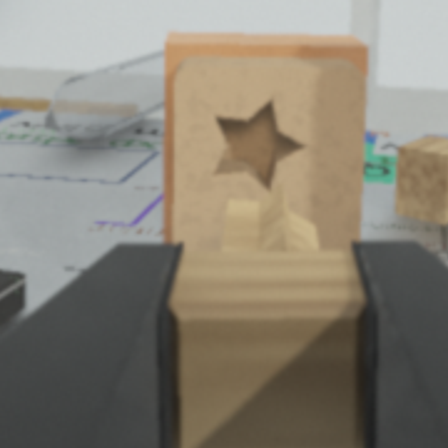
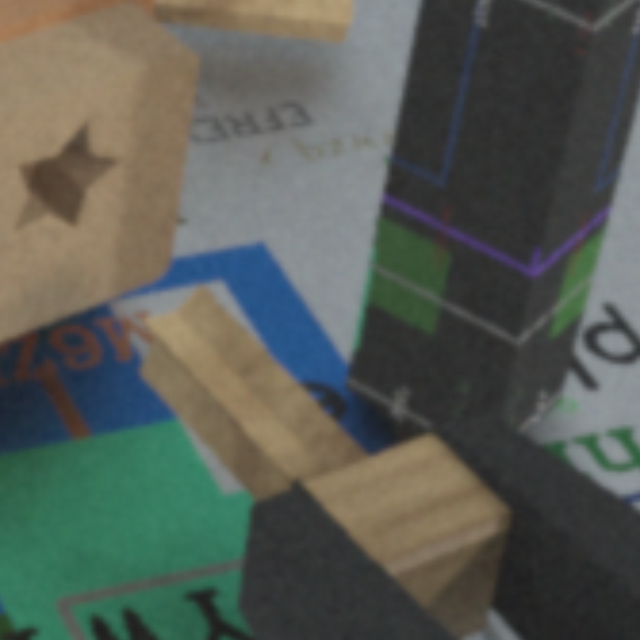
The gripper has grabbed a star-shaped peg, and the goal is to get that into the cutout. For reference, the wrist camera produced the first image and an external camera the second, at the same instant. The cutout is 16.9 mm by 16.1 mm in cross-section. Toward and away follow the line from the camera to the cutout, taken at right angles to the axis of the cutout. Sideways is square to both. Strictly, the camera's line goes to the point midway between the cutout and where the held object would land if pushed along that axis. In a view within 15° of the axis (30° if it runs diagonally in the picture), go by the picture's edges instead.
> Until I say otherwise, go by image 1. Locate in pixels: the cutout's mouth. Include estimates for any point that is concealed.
[255, 146]

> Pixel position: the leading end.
[267, 225]

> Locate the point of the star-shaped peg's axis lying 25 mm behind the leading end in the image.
[267, 290]

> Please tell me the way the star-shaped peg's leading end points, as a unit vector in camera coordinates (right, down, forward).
[-0.04, -0.15, 0.99]

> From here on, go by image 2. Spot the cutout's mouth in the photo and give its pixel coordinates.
[63, 183]

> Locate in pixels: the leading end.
[181, 331]

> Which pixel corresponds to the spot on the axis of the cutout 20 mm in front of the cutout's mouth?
[158, 272]

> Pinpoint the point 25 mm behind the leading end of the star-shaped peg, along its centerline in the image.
[299, 458]

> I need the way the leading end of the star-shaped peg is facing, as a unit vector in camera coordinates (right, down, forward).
[-0.47, -0.58, 0.67]

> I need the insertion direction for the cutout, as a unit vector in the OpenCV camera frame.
[-0.52, -0.56, 0.64]

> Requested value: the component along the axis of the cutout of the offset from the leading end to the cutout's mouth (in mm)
24.8

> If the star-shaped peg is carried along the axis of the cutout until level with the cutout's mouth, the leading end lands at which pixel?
[63, 220]

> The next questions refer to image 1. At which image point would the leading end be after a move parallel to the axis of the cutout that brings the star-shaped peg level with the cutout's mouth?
[258, 180]

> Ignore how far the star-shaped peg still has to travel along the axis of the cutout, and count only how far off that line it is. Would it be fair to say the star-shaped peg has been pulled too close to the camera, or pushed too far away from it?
pushed

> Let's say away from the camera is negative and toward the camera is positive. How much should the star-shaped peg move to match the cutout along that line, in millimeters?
+6.1 mm

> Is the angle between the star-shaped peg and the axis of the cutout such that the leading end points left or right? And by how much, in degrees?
4° right

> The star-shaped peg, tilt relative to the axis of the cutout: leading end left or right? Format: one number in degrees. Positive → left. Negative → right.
-4

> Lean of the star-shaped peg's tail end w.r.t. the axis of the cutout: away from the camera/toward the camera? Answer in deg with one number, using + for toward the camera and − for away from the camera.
1

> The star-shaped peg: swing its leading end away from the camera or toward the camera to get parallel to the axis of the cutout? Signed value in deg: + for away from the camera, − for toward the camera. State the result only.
-1

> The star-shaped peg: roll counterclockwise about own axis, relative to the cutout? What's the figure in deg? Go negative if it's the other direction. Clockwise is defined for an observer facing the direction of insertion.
2

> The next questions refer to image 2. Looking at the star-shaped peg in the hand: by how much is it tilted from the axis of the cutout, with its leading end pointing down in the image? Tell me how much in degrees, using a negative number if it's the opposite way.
-3

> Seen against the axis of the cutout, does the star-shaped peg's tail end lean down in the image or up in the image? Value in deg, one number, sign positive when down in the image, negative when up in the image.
3

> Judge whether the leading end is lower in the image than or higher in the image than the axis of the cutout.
Lower

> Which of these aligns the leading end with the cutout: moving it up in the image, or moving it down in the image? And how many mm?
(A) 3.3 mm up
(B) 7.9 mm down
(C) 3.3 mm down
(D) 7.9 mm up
A
